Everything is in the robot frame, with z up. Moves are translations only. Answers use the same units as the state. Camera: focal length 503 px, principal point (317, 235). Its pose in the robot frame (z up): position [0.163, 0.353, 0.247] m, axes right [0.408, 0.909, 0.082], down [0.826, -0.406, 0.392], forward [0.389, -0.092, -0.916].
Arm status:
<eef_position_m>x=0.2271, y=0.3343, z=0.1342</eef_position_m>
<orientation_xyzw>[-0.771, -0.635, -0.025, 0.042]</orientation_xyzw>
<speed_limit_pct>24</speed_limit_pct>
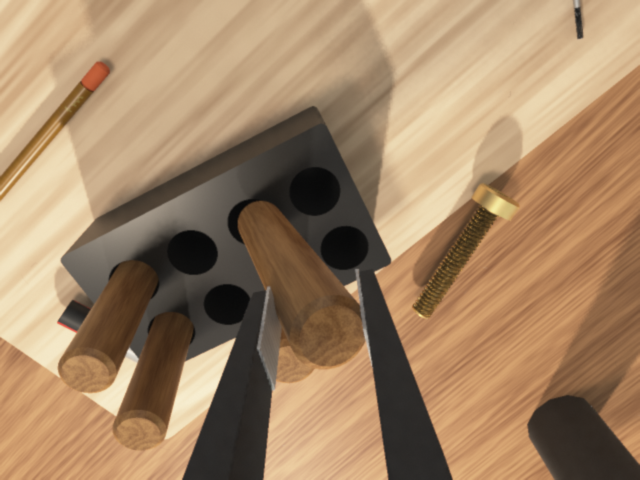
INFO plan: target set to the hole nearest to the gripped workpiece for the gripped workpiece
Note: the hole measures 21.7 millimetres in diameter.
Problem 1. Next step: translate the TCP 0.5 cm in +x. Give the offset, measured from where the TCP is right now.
x=0.0050, y=0.0000, z=0.0000
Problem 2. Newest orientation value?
[-0.771, -0.635, -0.025, 0.042]
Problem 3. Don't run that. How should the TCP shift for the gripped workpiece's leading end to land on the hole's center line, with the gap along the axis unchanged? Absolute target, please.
x=0.2283, y=0.3302, z=0.1342
